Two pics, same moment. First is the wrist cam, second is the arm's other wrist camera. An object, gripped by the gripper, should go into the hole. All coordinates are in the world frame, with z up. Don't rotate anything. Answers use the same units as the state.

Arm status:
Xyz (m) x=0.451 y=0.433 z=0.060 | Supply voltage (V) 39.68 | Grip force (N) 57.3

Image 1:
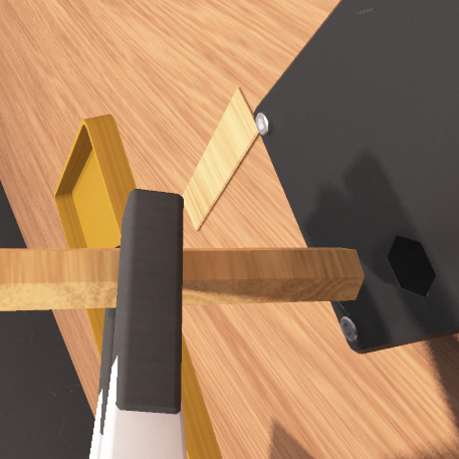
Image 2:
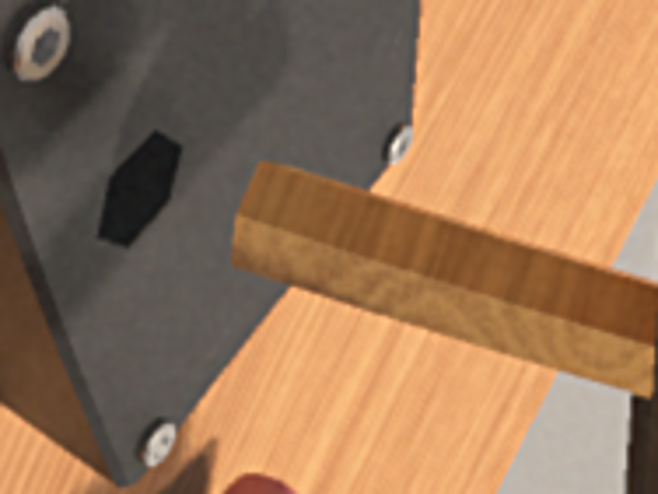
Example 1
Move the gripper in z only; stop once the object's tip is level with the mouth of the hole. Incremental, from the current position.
x=0.000 y=0.000 z=-0.010
